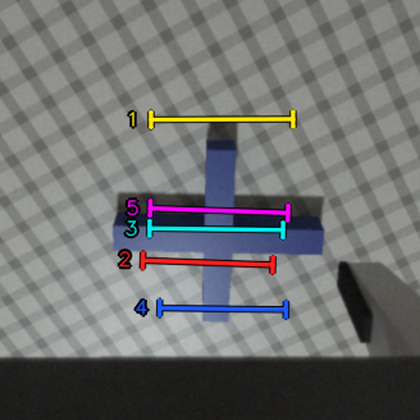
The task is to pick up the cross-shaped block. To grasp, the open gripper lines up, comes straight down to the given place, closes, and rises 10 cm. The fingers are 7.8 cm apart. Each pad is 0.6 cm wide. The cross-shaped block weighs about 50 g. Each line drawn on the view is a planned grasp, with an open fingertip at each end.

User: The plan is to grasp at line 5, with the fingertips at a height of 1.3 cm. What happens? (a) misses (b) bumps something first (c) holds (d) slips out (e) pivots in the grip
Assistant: c
